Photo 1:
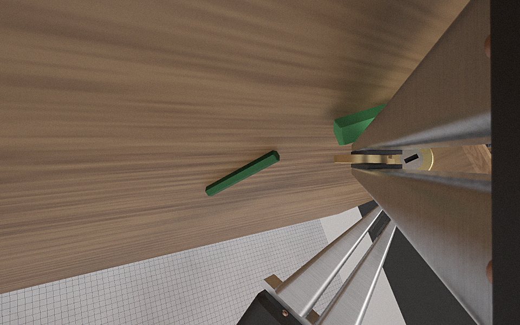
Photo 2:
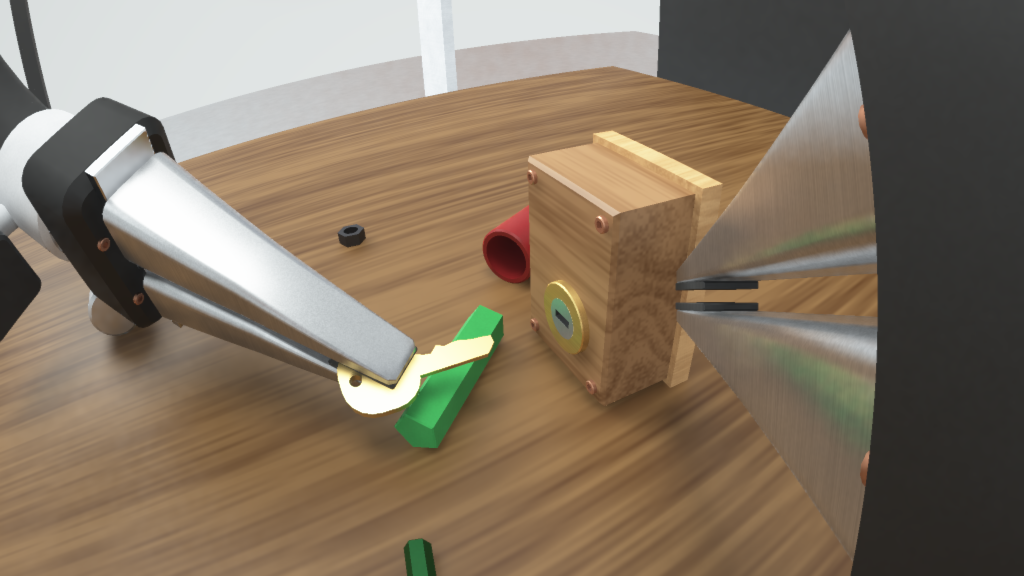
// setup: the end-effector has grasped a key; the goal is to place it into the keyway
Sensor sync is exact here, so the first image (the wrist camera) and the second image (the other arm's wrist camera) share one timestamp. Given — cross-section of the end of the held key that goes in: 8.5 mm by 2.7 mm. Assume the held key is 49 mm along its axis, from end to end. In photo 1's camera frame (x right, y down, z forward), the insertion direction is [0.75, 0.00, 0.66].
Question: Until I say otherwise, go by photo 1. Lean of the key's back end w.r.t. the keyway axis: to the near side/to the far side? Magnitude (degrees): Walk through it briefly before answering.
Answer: If it were straight, the key would be seen about 25° from end-on
It's seen about 23° from end-on
Its back end leans 25 - 23 = 2° to the near side, so its tip points to the far side
Answer: 2° to the near side
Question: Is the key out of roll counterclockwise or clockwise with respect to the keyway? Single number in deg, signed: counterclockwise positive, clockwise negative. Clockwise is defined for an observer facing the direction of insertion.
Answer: -25
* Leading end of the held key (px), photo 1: (392, 161)
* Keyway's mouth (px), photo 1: (411, 158)
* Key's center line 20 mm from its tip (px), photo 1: (376, 160)
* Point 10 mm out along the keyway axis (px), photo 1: (404, 158)
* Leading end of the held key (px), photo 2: (491, 340)
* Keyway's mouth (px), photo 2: (562, 318)
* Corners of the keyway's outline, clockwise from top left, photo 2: (555, 308), (568, 322), (568, 329), (555, 315)
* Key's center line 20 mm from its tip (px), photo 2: (432, 359)
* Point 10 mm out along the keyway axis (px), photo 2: (535, 327)
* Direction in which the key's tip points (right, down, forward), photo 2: [0.91, -0.27, 0.31]
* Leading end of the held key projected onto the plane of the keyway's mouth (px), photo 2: (563, 316)
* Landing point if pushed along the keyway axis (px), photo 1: (411, 161)
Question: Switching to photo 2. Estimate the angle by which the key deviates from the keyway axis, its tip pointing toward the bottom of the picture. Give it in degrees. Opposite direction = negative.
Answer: 1
